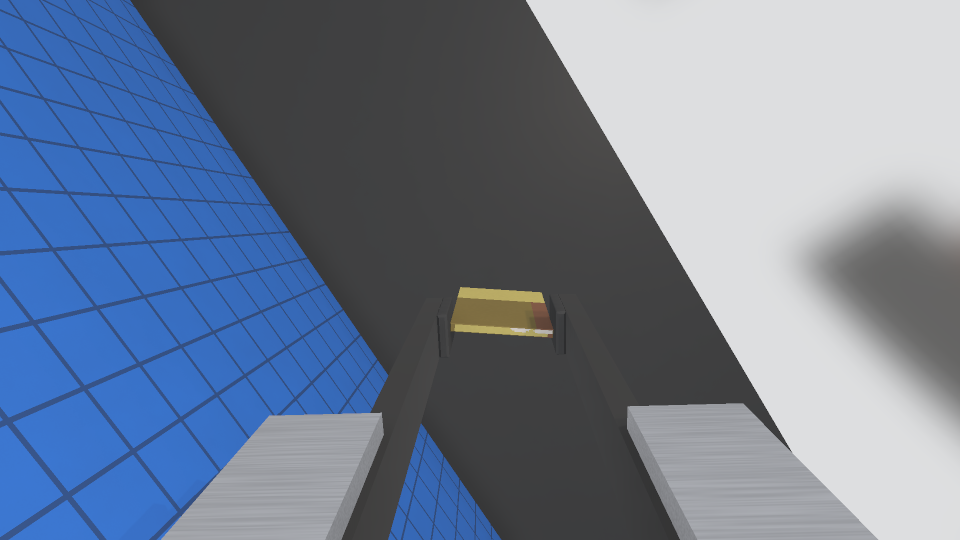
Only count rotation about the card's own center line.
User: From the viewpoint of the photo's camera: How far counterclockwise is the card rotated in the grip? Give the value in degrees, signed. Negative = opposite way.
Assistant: -6
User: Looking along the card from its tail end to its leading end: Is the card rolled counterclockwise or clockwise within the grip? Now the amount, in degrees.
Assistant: 6° clockwise
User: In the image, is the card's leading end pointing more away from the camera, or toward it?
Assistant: away
